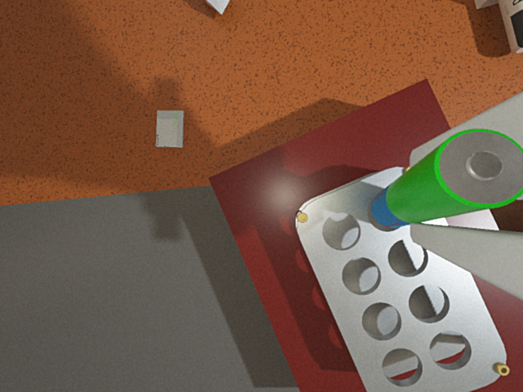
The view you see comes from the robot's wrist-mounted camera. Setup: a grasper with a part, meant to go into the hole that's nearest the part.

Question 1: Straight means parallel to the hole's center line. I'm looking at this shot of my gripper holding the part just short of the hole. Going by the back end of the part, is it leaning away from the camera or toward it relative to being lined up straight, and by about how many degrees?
Toward the camera, 8°
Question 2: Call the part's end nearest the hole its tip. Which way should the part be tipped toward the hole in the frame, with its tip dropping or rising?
rising
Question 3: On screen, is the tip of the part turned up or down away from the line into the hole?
down
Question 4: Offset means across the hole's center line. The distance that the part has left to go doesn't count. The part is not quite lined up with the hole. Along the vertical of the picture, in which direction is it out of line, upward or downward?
Upward
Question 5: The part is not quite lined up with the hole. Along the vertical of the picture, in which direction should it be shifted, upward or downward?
Downward
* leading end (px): (391, 208)
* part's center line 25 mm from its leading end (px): (411, 199)
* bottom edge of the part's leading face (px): (389, 227)
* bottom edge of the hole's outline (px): (384, 231)
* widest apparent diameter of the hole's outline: 40 px
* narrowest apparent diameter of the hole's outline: 38 px
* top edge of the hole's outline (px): (390, 193)
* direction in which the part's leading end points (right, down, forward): [0.20, 0.19, 0.96]
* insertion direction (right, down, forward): [0.10, 0.00, 1.00]
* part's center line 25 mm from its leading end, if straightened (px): (420, 212)
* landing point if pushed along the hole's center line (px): (388, 208)
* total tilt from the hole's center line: 13°
